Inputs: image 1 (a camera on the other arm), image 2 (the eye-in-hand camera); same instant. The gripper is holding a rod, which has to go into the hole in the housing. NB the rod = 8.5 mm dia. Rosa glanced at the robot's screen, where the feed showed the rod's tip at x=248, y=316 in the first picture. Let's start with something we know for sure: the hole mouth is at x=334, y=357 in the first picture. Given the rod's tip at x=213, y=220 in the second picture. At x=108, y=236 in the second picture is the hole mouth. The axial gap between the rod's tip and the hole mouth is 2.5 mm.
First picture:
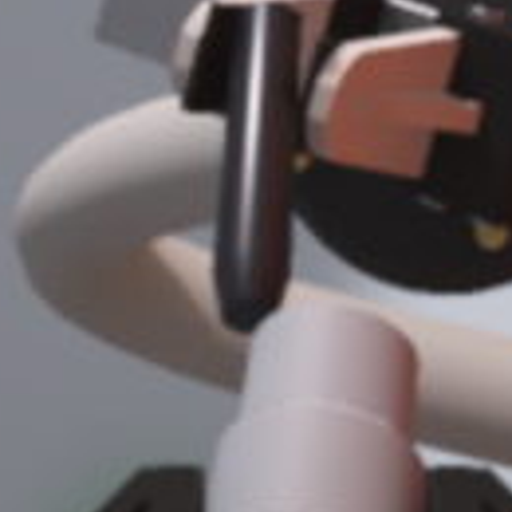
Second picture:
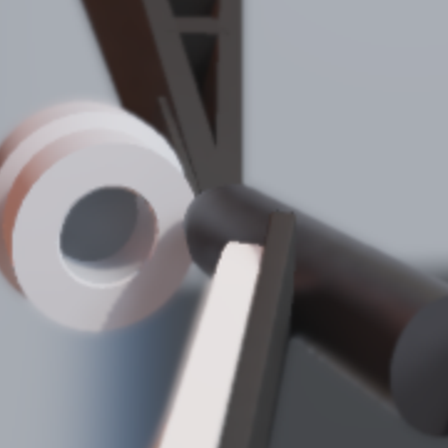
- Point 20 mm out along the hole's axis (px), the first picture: x=353, y=201
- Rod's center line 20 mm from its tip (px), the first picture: x=258, y=166
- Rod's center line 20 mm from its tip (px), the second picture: x=298, y=272
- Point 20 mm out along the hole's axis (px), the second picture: x=149, y=290
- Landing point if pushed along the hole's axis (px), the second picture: x=207, y=215
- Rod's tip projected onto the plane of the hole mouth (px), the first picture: x=244, y=338
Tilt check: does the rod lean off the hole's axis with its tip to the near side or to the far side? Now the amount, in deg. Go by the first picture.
1 degree to the near side
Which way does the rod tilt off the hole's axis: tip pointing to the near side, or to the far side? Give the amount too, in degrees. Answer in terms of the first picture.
1 degree to the near side
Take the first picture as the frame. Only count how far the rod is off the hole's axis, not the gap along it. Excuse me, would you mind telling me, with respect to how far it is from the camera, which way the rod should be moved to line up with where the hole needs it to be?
Farther from the camera
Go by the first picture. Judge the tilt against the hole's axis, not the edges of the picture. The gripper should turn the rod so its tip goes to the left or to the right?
So the tip goes to the left.
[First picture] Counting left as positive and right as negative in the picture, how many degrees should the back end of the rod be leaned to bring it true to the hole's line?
-6°
